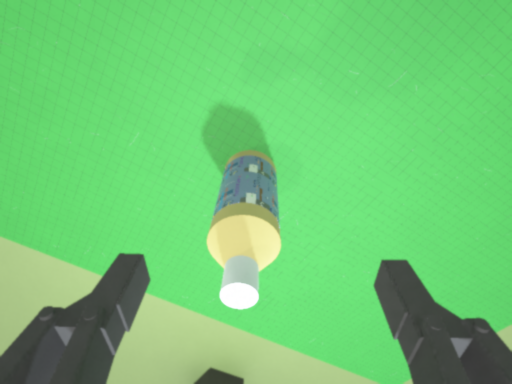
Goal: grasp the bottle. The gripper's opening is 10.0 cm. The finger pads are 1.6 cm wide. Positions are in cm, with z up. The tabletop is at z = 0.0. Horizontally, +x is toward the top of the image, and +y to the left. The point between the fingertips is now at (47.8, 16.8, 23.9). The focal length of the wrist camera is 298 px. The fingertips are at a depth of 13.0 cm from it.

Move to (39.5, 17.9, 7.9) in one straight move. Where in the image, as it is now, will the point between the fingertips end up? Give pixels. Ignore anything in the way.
(251, 208)

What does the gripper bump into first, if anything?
The bottle
